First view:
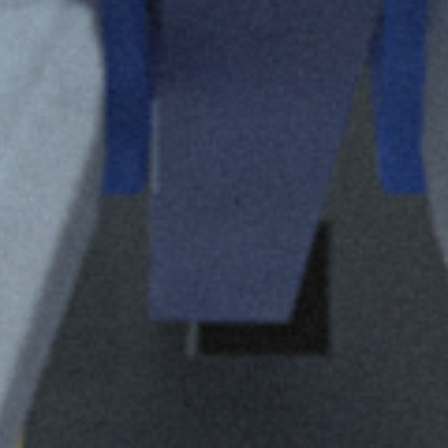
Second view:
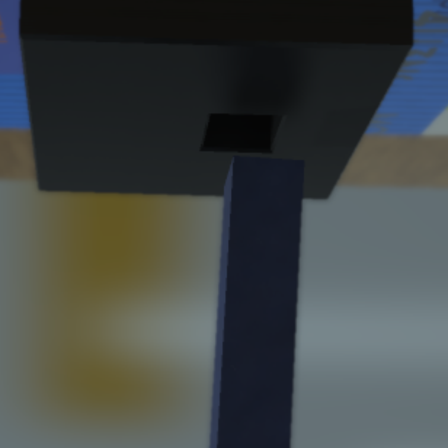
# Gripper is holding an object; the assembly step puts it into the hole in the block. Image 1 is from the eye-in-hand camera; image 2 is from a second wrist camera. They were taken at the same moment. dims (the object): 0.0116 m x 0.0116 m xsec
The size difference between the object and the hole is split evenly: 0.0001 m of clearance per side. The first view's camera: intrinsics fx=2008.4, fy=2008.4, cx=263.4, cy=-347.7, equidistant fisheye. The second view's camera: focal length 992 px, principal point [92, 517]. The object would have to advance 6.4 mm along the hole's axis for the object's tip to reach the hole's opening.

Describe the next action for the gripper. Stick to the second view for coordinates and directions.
Tilt the object's back end 2 degrees to the right, pivoting on its tip. Shift the object 3.6 mm to the left and 1.8 mm toward the viewer. Then slide it straight in.
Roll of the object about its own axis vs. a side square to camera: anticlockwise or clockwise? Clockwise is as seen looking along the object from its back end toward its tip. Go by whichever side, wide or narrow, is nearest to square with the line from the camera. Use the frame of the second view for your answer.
clockwise
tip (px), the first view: [219, 255]
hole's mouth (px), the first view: [263, 288]
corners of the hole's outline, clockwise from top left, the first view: [196, 224], [329, 225], [331, 353], [194, 352]
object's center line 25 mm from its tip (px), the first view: [233, 162]
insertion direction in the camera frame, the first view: [-0.02, 0.55, 0.83]
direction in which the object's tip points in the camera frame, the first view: [-0.06, 0.55, 0.83]
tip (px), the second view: [262, 174]
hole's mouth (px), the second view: [241, 134]
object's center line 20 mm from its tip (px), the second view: [256, 288]
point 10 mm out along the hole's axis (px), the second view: [240, 190]
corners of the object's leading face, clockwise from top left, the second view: [233, 155], [304, 160], [290, 191], [224, 187]
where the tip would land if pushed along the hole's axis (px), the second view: [263, 138]
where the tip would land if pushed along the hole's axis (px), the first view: [219, 275]
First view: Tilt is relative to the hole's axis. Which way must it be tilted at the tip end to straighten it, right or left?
right
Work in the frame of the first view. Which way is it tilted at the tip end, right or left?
left
